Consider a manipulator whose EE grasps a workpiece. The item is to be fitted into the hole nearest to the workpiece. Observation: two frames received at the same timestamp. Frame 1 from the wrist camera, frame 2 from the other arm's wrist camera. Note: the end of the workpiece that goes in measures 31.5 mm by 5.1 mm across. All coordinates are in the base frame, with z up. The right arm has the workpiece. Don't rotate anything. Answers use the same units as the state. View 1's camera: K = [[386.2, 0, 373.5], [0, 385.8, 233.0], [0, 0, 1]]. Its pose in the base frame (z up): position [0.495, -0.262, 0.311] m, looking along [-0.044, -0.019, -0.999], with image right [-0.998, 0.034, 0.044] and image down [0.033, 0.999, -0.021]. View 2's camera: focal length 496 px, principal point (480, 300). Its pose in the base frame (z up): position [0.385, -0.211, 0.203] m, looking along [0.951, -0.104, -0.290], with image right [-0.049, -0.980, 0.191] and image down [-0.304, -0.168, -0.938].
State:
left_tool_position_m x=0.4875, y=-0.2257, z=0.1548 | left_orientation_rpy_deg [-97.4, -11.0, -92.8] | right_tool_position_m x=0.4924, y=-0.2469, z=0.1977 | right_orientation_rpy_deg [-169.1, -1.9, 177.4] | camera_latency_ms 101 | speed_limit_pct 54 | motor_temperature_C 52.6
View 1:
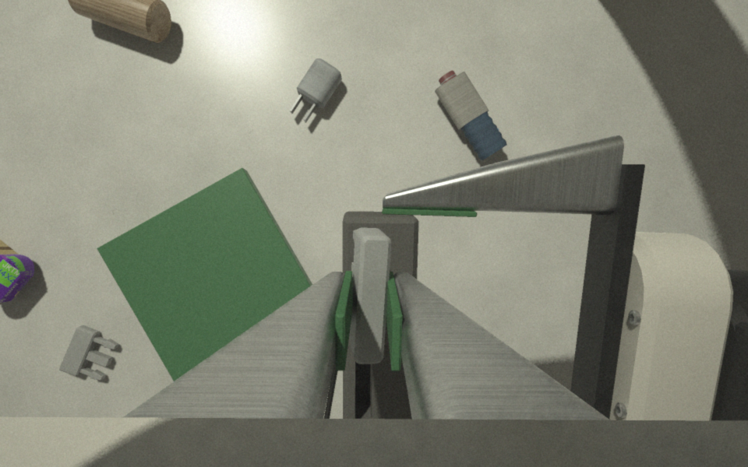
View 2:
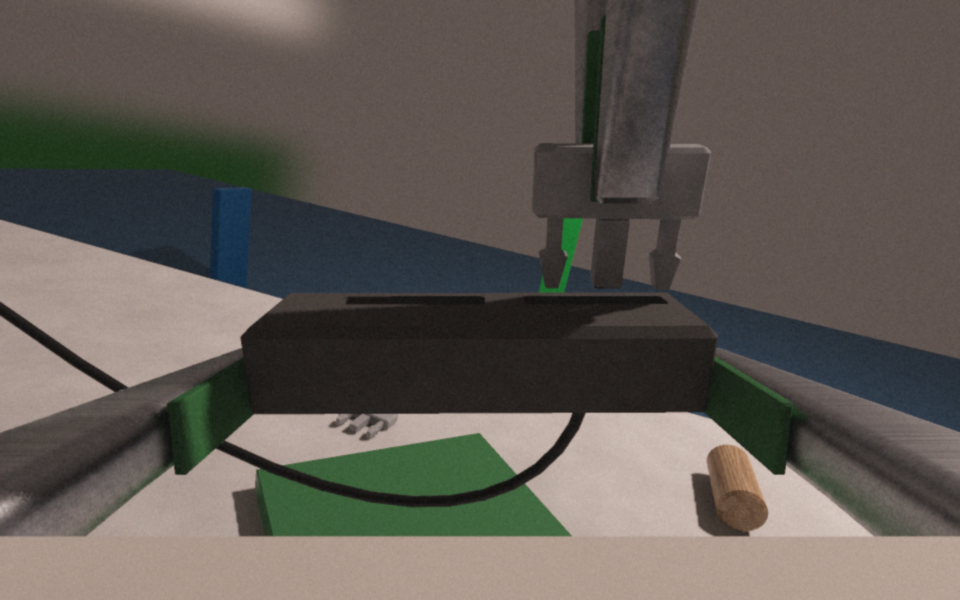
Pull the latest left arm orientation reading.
[-97.4, -11.0, -92.8]
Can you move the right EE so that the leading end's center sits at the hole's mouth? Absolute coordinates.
x=0.4903, y=-0.2446, z=0.1943
